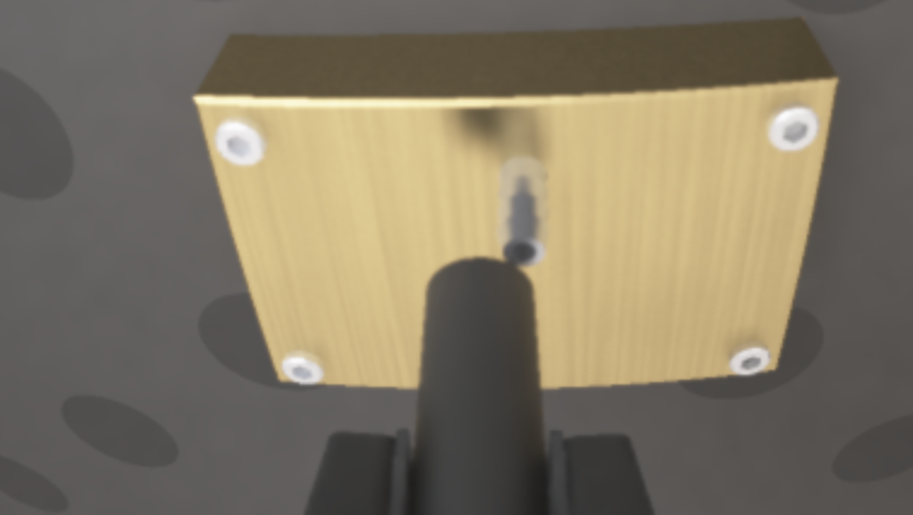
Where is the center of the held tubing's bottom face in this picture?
(480, 293)
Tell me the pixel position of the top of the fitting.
(523, 252)
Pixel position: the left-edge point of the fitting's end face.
(501, 251)
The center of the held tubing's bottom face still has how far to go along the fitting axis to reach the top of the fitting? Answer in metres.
0.0032 m
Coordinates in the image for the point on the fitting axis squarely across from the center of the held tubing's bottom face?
(523, 273)
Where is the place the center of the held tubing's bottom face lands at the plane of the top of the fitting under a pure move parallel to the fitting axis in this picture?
(481, 272)
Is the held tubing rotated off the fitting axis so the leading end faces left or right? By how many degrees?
Left, 2°
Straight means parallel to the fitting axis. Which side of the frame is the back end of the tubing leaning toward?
Right
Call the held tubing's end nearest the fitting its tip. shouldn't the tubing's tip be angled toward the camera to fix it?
yes
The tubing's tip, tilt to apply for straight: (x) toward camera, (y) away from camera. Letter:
x
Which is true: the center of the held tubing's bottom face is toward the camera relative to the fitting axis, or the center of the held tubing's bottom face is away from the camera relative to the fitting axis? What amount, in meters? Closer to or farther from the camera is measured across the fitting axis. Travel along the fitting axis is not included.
Away, 0.0034 m
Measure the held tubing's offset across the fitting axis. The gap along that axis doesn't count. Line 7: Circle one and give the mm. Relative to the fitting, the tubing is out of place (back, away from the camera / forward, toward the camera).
Back, away from the camera, 3.4 mm
